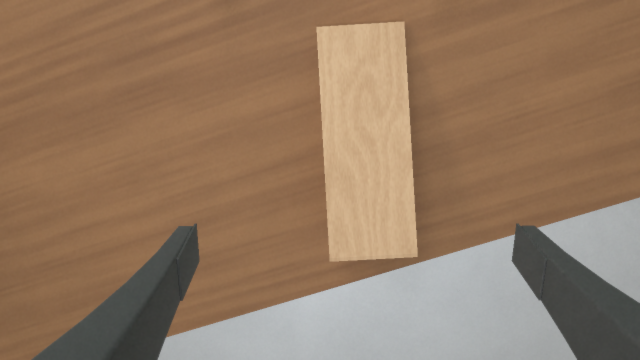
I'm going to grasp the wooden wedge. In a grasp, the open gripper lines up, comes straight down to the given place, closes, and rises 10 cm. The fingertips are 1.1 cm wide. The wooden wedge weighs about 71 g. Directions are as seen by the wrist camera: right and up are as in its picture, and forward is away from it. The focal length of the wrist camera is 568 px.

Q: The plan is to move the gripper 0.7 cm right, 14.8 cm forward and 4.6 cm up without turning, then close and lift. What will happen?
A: It's held firmly, and lifts cleanly.
